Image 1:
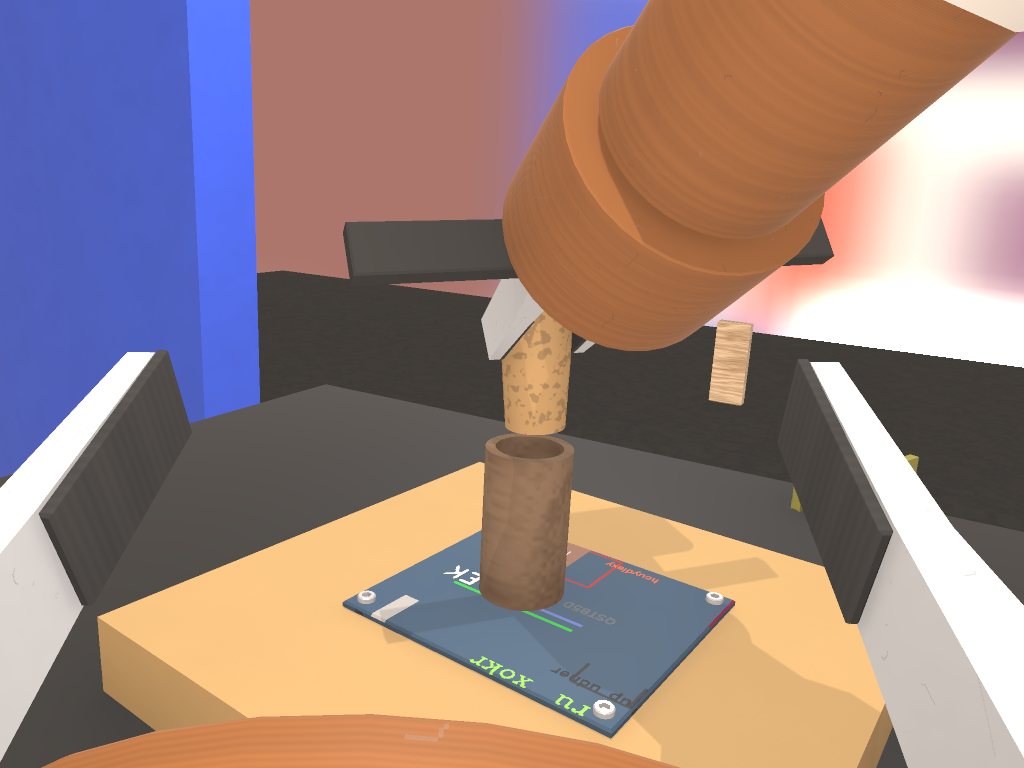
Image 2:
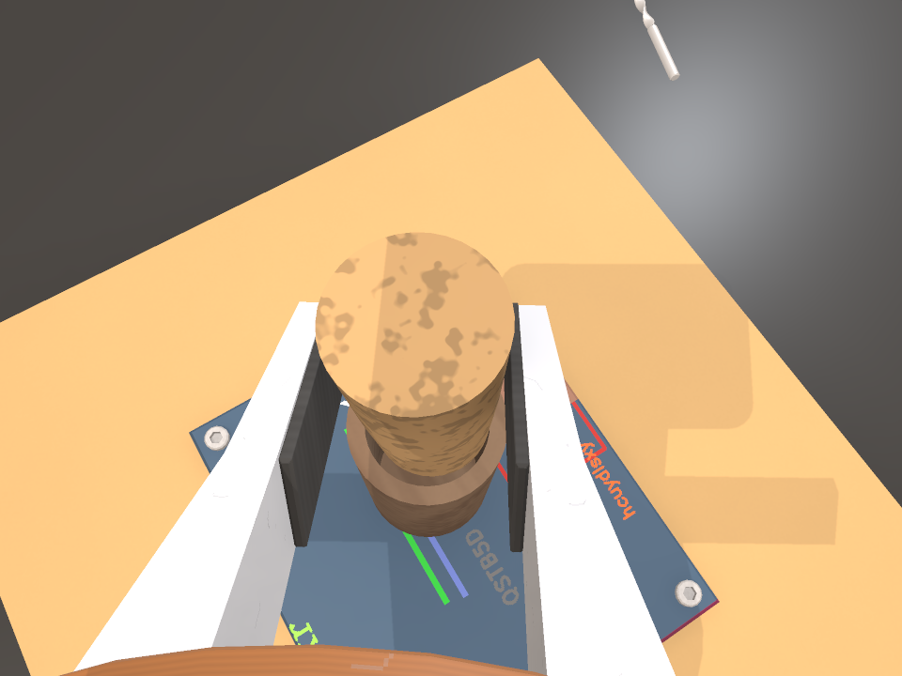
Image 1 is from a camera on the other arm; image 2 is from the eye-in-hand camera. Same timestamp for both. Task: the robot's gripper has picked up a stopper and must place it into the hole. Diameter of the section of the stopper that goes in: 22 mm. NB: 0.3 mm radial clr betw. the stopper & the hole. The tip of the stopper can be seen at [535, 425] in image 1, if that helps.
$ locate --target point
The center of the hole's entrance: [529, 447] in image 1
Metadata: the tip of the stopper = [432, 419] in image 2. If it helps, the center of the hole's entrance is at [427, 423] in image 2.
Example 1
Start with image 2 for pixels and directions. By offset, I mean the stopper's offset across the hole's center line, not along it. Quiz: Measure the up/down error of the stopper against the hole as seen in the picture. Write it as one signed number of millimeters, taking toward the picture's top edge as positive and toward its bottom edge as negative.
-1 mm
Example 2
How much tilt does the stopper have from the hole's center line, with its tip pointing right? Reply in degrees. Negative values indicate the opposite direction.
+2.7
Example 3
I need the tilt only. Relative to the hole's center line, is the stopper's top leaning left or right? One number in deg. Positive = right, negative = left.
-2.7
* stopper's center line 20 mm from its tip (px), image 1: [535, 365]
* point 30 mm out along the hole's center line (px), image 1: [535, 358]
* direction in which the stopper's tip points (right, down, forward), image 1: [0.00, 0.97, 0.25]
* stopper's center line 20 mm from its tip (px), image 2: [425, 383]
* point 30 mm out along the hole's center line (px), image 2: [426, 372]
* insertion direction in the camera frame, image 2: [-0.02, 0.37, 0.93]
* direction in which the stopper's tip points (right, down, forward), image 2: [0.02, 0.37, 0.93]
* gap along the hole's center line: 8 mm
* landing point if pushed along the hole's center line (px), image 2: [432, 429]
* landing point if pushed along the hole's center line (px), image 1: [533, 448]
